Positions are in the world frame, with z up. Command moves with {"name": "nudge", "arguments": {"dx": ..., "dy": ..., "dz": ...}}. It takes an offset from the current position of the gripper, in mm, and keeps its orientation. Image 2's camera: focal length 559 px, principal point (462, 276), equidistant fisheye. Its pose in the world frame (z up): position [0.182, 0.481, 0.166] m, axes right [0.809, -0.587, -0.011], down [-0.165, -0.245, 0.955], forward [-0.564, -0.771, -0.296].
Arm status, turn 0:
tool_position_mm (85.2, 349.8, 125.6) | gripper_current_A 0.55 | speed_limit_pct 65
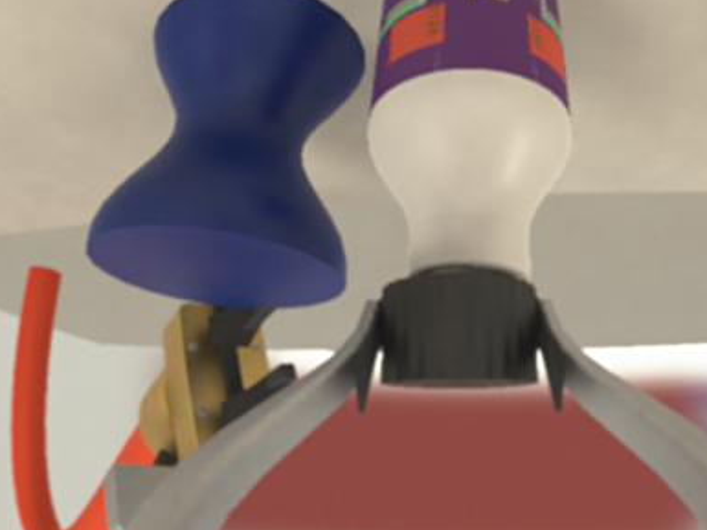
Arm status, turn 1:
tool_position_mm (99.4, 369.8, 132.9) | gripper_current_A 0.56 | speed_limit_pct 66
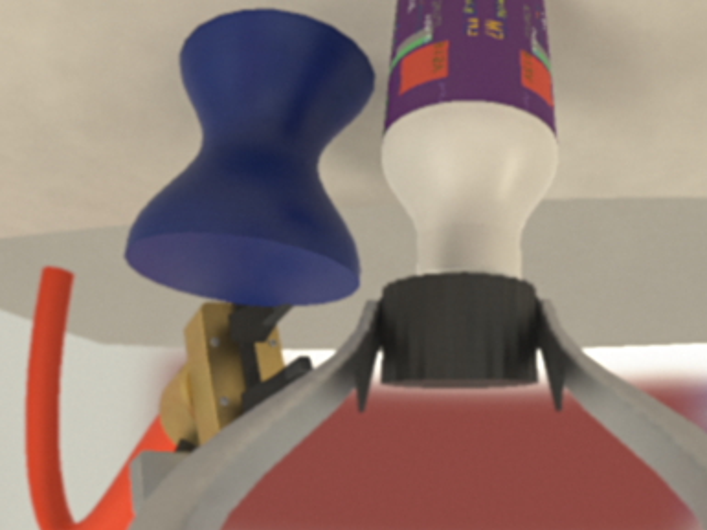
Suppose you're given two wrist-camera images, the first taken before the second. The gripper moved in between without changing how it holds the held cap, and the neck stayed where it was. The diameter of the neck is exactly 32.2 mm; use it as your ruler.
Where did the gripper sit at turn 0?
(85.2, 349.8, 125.6)
